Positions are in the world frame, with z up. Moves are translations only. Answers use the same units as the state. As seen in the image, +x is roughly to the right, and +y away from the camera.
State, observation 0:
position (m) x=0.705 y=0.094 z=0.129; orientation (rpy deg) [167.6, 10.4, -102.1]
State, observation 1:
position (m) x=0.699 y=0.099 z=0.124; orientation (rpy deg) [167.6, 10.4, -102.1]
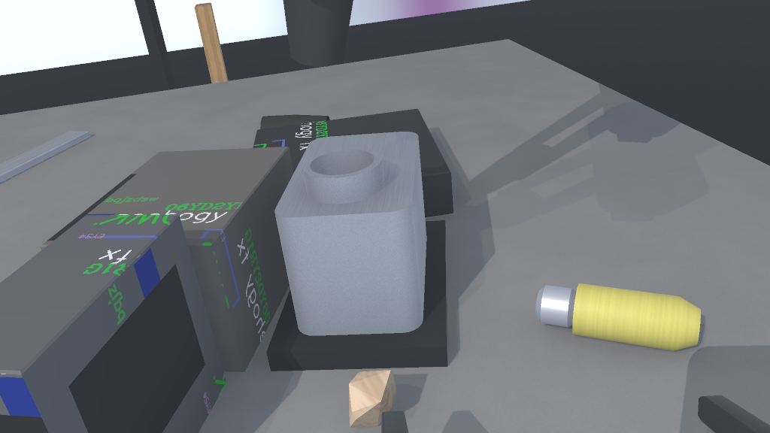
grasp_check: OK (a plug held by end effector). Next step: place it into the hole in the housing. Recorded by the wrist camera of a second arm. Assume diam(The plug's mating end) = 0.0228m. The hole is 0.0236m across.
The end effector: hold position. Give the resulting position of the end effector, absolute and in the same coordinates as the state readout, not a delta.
x=0.699 y=0.099 z=0.124
